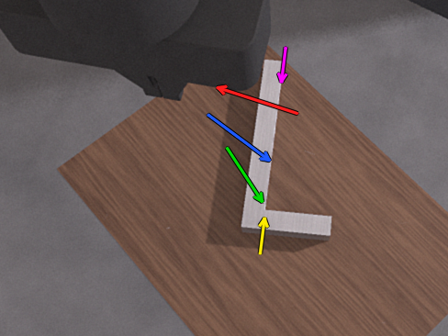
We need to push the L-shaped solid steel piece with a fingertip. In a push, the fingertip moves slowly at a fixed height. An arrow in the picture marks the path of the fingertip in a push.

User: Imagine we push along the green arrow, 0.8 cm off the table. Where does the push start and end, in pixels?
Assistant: From (227, 148) to (261, 201)

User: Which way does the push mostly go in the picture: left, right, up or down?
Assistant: down

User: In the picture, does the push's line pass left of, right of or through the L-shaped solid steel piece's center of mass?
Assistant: Left of it

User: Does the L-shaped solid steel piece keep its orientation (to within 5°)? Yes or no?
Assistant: No
